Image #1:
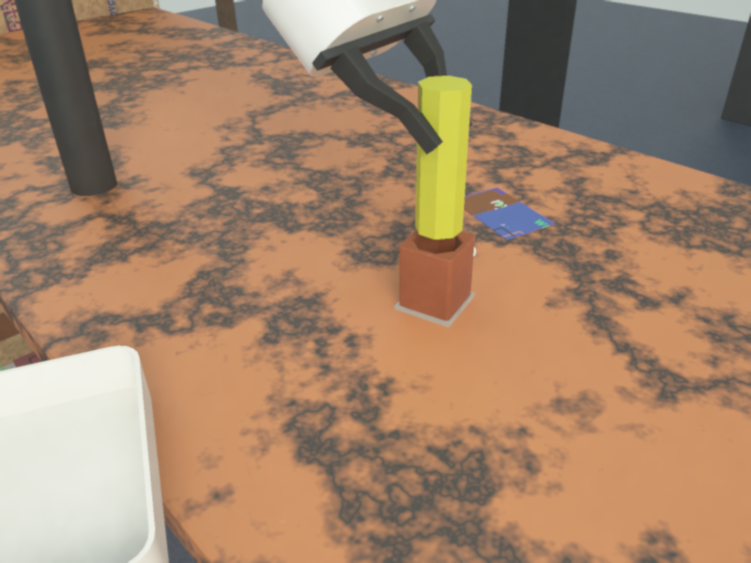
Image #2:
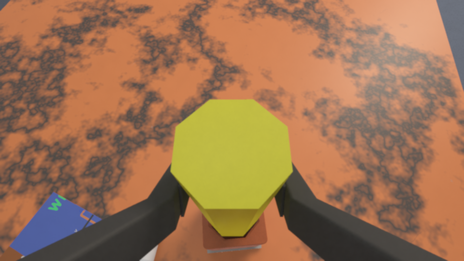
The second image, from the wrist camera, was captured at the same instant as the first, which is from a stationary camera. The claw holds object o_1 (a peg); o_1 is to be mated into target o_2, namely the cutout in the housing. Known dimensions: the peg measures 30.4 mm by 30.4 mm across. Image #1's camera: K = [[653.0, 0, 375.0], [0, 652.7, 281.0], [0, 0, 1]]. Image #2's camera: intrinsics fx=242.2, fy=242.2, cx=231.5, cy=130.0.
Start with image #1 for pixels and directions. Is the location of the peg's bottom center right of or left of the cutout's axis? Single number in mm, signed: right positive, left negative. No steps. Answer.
0.4

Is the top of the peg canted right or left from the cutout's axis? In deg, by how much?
0 degrees

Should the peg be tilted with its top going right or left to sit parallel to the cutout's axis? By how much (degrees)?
0 degrees

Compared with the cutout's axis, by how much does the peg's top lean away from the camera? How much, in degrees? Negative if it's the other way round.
1
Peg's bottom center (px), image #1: (438, 228)
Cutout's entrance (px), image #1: (437, 240)
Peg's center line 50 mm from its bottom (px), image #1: (441, 160)
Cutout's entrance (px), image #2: (232, 212)
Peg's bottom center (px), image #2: (232, 209)
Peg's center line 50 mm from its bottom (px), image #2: (232, 191)
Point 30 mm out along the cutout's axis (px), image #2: (233, 204)
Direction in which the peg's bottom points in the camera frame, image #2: [0.00, 0.45, 0.89]
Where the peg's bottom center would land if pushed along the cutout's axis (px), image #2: (232, 212)
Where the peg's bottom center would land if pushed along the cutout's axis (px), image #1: (438, 240)
